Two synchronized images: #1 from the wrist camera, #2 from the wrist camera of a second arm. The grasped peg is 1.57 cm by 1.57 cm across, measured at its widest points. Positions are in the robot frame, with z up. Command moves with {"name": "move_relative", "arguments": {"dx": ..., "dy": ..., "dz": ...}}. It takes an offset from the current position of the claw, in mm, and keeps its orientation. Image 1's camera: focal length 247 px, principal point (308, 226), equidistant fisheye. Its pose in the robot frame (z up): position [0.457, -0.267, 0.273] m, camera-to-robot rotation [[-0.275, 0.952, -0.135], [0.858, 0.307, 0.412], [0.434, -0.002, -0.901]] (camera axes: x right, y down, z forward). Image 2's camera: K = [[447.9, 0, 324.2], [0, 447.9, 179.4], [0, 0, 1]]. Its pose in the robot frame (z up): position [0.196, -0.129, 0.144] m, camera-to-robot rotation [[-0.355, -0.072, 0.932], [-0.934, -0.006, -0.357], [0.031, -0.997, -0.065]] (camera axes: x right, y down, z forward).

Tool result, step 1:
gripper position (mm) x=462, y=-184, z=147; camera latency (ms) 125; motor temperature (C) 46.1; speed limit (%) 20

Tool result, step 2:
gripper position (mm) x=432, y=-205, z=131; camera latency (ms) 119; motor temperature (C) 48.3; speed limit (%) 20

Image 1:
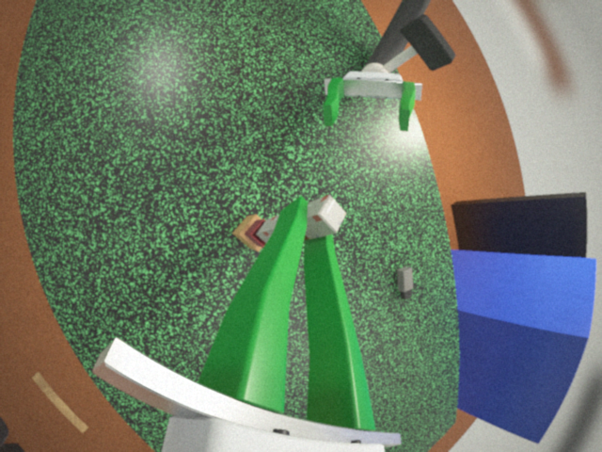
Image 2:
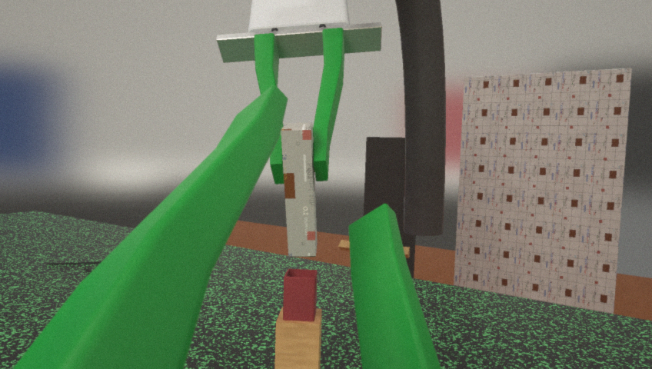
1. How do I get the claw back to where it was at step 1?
{"name": "move_relative", "arguments": {"dx": 30, "dy": 21, "dz": 16}}
